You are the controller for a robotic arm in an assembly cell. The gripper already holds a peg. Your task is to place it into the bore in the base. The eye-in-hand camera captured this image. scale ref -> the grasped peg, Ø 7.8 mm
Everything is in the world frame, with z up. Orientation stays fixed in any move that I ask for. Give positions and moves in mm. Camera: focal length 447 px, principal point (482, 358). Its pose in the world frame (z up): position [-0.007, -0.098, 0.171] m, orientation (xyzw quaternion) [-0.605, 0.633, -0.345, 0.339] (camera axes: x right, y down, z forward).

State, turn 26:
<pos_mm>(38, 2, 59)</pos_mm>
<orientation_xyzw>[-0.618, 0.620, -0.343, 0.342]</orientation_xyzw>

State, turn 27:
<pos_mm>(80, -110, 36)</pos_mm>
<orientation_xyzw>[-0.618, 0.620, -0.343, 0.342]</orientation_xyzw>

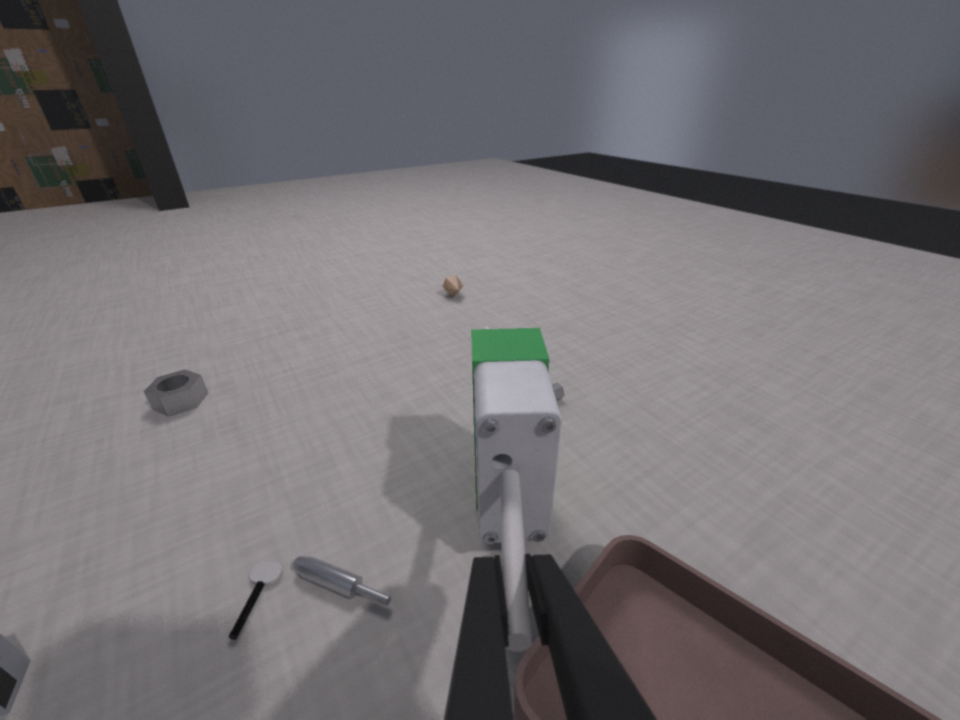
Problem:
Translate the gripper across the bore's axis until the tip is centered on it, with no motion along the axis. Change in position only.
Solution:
(0, 3, 7)
